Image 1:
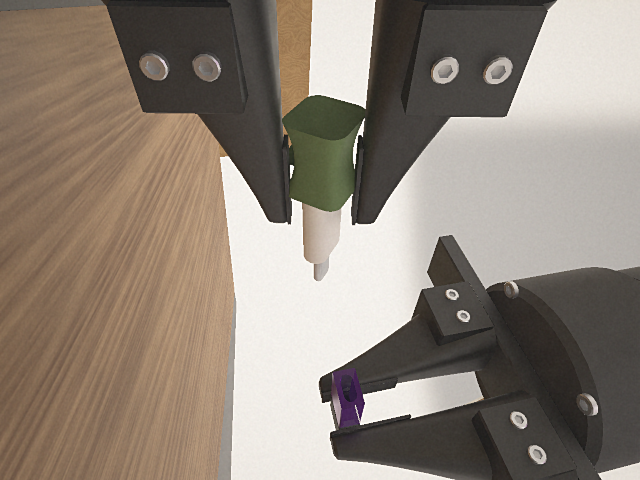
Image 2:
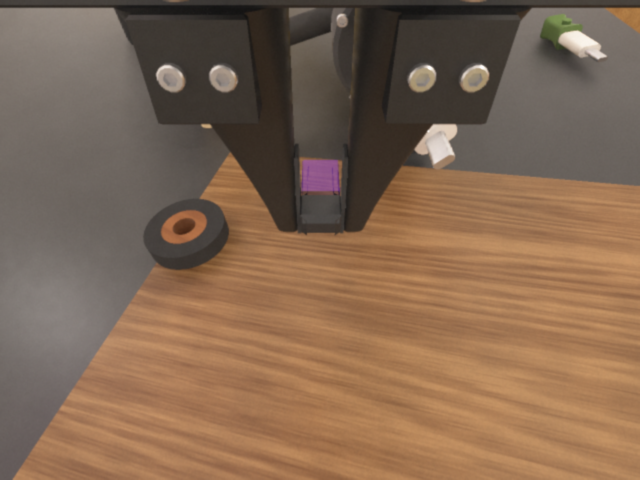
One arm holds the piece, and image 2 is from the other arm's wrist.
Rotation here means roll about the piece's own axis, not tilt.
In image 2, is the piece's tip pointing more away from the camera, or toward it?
Toward
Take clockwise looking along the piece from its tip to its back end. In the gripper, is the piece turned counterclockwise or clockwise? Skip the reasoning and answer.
Counterclockwise
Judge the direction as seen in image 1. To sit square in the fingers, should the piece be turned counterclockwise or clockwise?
Counterclockwise
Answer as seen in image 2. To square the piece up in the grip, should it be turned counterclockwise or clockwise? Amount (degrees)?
Clockwise, 28°
